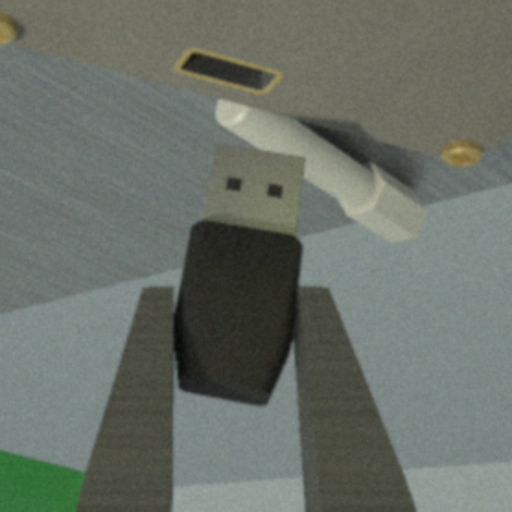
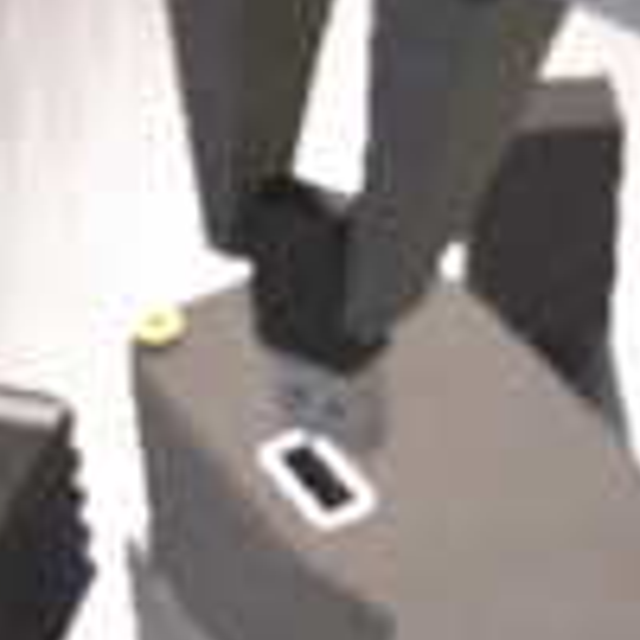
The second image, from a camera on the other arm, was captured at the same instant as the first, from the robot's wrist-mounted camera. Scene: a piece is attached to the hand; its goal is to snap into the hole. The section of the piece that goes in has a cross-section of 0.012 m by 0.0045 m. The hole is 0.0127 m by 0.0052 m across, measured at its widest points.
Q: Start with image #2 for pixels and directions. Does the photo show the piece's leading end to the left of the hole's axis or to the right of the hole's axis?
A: Right

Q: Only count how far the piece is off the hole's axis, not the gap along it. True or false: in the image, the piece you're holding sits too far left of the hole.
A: False

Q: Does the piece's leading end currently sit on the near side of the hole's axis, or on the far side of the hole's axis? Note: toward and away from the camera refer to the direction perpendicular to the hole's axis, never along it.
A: Near side

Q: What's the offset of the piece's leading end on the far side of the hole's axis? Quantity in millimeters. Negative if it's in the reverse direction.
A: -4.9

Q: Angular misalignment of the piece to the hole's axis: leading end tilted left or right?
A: Right

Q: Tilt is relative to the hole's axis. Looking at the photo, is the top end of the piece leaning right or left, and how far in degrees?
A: Left, 3°

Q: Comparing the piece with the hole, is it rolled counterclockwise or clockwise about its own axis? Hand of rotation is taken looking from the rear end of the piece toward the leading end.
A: Counterclockwise

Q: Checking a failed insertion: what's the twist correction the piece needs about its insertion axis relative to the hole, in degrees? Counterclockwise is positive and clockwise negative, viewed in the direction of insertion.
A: -22°

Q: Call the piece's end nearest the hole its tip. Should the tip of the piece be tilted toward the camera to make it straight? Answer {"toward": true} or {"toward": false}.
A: {"toward": false}

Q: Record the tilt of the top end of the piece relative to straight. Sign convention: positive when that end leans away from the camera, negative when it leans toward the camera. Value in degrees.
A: 6°
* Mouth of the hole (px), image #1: [228, 71]
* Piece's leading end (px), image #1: [259, 157]
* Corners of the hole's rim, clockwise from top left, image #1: [192, 50], [277, 74], [261, 91], [179, 68]
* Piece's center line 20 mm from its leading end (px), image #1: [237, 301]
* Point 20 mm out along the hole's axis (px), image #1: [220, 206]
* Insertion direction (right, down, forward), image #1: [0.07, -0.82, 0.57]
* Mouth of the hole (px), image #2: [317, 477]
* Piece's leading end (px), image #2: [334, 432]
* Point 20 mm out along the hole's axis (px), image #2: [309, 346]
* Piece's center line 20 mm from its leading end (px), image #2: [316, 282]
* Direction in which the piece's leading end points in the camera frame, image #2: [0.00, 0.85, 0.53]
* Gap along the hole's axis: 11.6 mm
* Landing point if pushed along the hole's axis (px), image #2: [337, 507]
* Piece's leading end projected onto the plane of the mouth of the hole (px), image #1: [262, 82]
